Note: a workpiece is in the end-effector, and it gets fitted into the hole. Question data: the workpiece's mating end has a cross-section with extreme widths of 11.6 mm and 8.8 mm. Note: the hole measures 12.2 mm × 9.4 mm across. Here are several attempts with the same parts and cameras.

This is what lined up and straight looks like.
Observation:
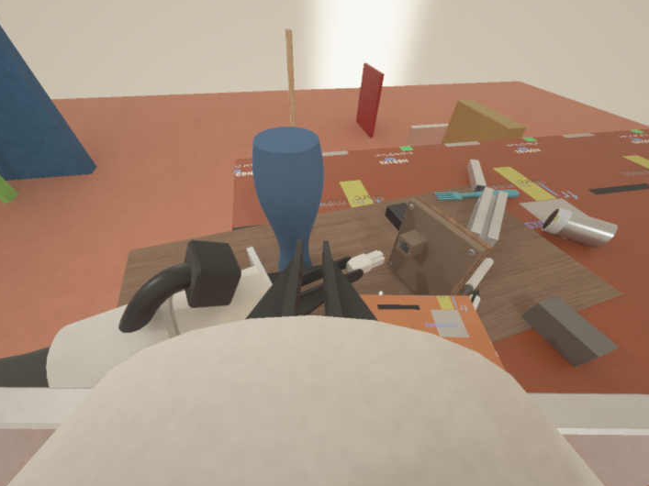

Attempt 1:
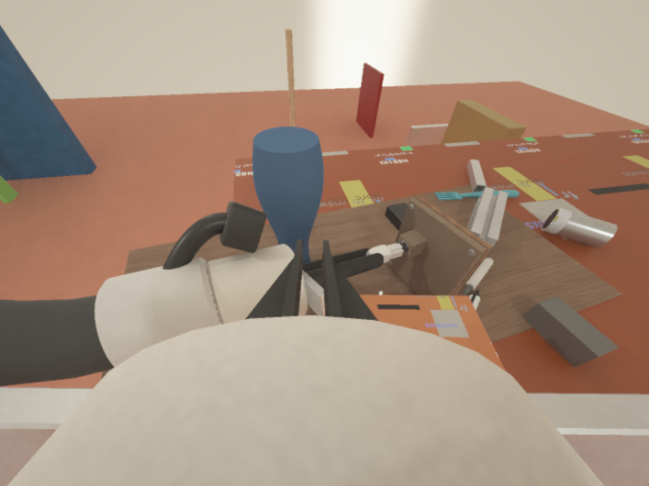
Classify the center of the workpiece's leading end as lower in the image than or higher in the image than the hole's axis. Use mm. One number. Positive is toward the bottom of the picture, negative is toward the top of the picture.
0.4
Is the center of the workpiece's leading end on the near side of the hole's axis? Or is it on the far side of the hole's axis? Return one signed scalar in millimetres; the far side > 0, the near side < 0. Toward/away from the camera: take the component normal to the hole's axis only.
3.2
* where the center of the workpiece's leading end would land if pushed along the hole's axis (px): (401, 248)
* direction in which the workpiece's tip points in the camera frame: [0.92, -0.26, 0.31]

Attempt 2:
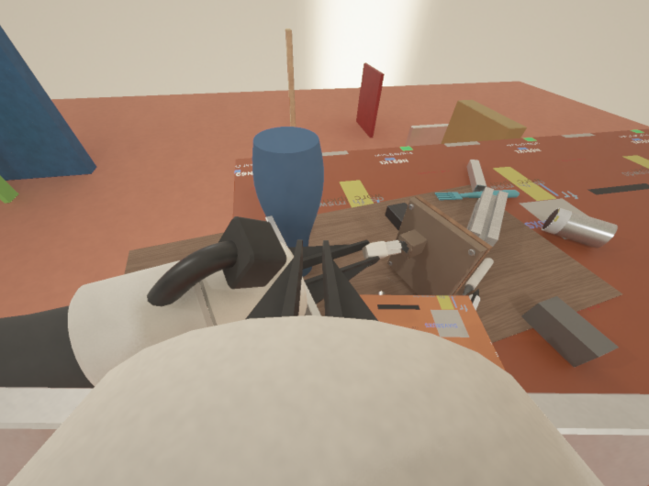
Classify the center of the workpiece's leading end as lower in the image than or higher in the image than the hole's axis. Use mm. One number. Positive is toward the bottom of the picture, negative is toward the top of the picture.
-2.0
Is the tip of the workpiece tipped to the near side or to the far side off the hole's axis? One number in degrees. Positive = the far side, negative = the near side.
-4
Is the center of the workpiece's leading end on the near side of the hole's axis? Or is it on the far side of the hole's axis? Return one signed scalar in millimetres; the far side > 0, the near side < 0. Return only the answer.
-3.6
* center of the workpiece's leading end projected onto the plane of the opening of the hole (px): (405, 244)
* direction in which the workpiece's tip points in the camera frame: [0.96, -0.17, 0.23]

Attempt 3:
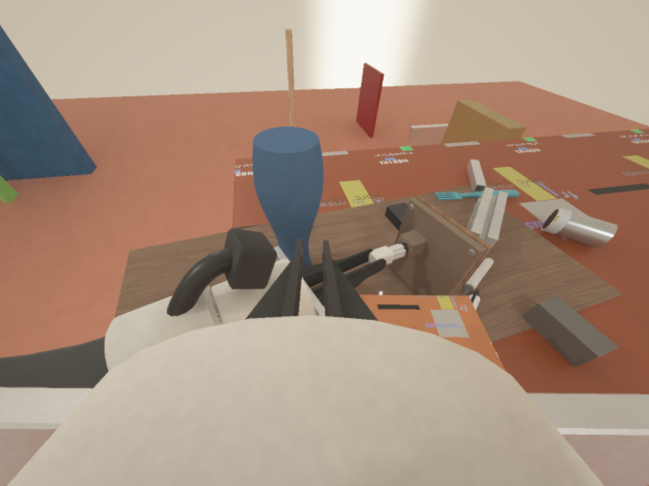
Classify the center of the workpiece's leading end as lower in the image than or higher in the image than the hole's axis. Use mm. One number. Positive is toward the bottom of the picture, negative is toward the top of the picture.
1.6
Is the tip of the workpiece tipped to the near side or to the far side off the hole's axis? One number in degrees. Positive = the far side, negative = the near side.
1
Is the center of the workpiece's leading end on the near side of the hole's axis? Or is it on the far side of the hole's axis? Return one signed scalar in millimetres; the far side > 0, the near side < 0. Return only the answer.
0.7
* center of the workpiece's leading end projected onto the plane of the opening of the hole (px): (403, 248)
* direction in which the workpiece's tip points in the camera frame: [0.90, -0.30, 0.32]

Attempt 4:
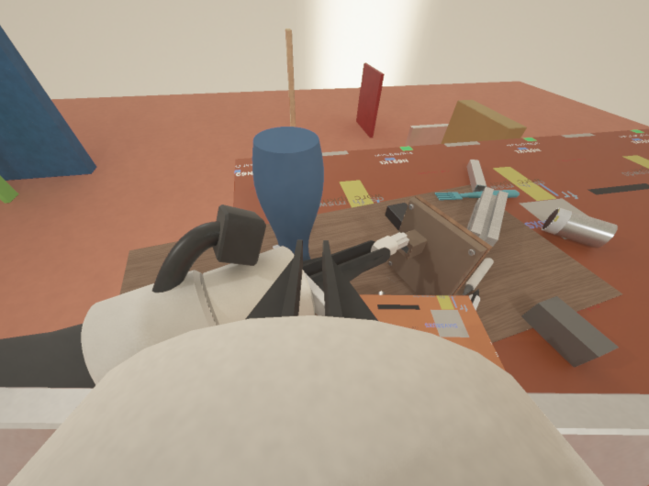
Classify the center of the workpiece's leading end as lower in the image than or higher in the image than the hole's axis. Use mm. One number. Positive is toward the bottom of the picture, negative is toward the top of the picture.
-7.3
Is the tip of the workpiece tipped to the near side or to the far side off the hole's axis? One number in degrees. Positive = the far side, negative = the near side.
3
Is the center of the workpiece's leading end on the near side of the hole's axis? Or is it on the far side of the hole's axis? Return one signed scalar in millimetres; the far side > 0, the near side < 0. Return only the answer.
-10.4
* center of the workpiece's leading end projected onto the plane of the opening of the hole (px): (407, 236)
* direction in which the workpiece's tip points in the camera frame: [0.85, -0.40, 0.35]

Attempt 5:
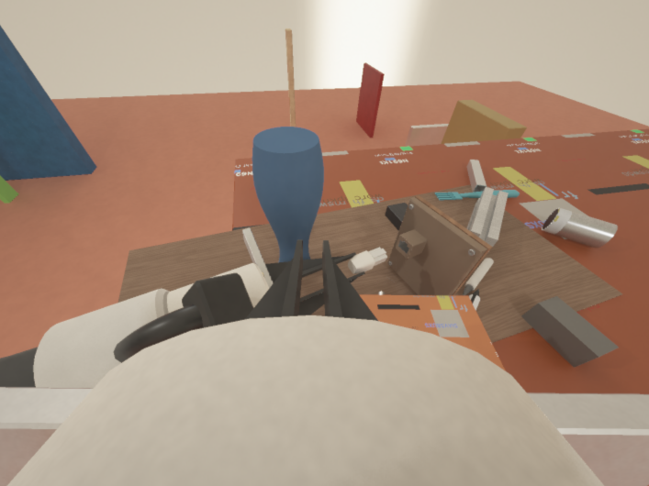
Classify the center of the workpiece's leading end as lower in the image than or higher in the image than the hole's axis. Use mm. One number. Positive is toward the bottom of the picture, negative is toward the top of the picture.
-1.4
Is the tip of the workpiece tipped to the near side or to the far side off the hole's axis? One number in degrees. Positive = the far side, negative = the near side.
2
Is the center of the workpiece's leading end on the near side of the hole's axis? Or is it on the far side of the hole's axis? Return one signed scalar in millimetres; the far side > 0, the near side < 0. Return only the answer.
-6.4
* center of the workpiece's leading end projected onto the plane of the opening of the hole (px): (407, 244)
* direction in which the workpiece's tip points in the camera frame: [0.87, -0.35, 0.34]

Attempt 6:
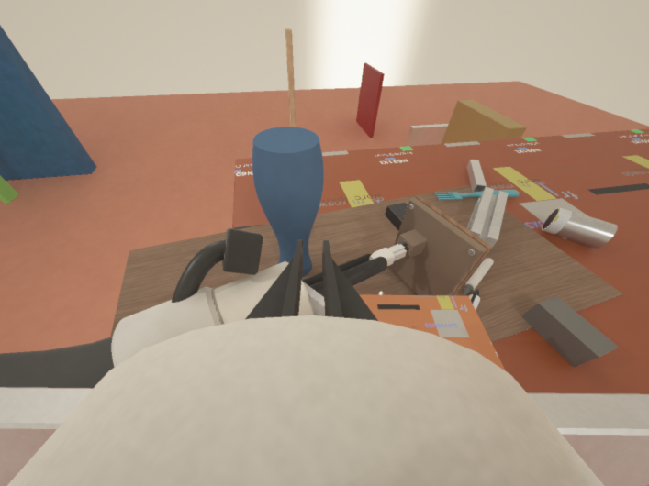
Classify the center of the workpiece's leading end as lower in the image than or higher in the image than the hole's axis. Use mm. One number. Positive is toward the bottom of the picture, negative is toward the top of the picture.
1.8
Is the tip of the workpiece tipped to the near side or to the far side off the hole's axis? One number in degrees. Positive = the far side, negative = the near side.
-2
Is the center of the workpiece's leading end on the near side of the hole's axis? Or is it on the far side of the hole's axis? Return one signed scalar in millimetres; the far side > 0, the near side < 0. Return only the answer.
0.7
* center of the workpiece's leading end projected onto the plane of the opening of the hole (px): (403, 249)
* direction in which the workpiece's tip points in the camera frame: [0.89, -0.37, 0.27]

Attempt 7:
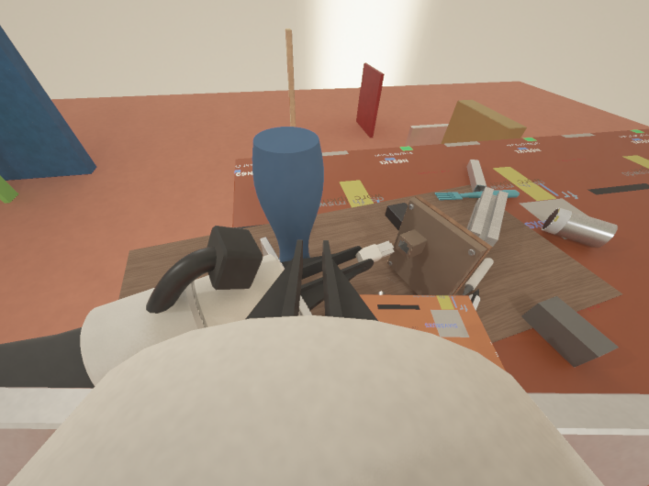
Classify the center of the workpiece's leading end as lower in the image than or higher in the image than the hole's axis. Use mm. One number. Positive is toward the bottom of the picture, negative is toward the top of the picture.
-4.4
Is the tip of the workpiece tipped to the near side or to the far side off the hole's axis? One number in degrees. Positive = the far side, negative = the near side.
-2
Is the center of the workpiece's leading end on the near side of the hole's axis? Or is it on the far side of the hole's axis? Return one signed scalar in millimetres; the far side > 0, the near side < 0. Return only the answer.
2.0
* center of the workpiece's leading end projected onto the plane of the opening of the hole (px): (400, 243)
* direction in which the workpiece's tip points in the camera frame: [0.91, -0.32, 0.27]
